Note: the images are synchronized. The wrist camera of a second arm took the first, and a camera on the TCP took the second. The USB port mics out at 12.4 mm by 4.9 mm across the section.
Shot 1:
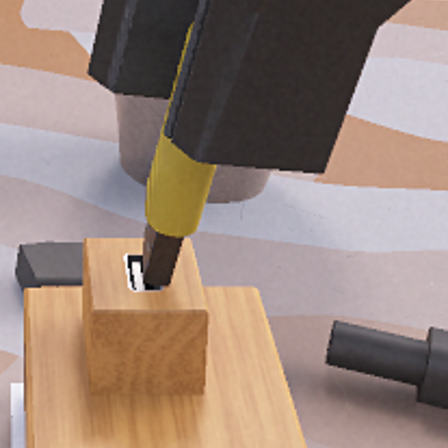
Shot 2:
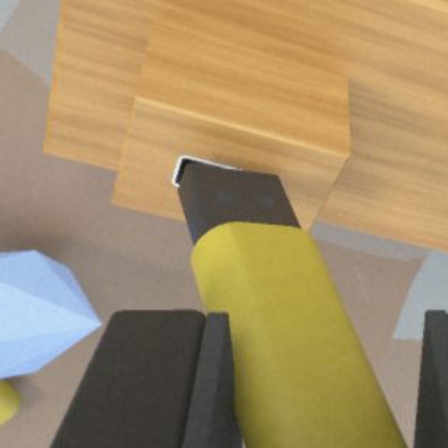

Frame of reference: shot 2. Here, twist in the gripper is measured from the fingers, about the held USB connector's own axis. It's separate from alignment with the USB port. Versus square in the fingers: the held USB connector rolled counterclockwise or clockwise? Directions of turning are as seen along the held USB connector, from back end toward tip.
Clockwise
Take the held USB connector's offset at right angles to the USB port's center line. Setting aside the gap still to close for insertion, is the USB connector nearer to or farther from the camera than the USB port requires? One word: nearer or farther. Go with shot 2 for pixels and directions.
nearer
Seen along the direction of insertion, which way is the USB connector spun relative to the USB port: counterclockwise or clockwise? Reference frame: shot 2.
It's spun clockwise.
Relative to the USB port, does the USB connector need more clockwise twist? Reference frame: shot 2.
No.
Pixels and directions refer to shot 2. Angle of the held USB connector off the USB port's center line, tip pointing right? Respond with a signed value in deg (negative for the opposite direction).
-17
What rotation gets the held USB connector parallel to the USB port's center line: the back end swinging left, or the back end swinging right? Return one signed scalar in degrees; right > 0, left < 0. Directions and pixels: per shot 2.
-17
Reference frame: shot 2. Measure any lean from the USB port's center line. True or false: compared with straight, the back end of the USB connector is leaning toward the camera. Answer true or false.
true
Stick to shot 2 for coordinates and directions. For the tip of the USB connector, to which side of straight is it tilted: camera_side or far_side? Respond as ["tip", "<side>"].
["tip", "far_side"]
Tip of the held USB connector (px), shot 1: (156, 261)
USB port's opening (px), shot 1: (143, 272)
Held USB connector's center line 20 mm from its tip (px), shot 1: (181, 171)
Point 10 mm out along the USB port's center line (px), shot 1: (145, 218)
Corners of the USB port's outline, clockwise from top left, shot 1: (126, 255), (154, 254), (161, 290), (131, 290)
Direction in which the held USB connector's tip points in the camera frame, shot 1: [-0.12, 0.77, 0.63]
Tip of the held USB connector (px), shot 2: (228, 182)
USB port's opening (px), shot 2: (226, 182)
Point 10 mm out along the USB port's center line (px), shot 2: (220, 242)
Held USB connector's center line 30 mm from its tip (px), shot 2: (301, 379)
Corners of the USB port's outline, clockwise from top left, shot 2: (182, 156), (279, 181), (267, 206), (173, 183)
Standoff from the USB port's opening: 2.0 mm
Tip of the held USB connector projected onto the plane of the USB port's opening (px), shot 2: (229, 171)
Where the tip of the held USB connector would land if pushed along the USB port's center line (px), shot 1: (155, 271)
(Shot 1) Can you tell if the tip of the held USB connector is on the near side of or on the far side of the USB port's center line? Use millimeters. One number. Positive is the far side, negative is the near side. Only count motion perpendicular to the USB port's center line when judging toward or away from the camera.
0.4
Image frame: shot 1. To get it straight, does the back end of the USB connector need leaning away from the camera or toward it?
Away from the camera
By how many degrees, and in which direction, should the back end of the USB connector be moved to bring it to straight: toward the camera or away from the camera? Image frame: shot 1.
15°, away from the camera
